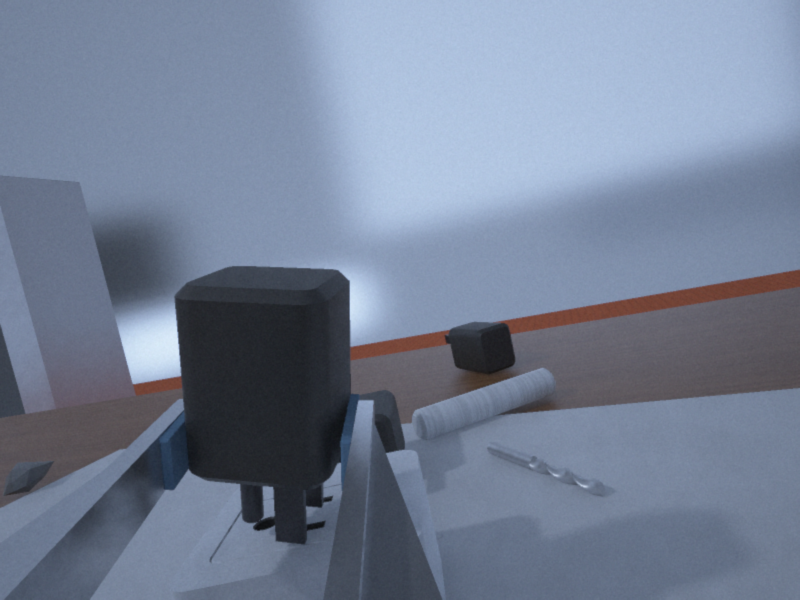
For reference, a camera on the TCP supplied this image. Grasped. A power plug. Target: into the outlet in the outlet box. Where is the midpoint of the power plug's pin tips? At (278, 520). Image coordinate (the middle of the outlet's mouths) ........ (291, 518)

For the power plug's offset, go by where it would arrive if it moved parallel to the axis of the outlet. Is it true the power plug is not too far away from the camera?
Yes
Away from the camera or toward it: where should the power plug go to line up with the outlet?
Away from it
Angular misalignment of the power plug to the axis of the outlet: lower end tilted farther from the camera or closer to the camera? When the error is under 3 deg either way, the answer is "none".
Farther
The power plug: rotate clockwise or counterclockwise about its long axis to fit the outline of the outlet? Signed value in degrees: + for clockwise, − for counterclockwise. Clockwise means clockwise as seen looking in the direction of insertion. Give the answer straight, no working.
-8
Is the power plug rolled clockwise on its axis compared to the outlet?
Yes
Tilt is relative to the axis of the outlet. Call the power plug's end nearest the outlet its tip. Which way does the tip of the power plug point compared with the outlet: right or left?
Left
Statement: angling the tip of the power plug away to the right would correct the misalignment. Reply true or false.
true
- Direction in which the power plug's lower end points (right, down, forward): [-0.01, 0.97, 0.23]
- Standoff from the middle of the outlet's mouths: 2.9 mm
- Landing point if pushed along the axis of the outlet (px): (281, 532)
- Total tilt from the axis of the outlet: 16 deg
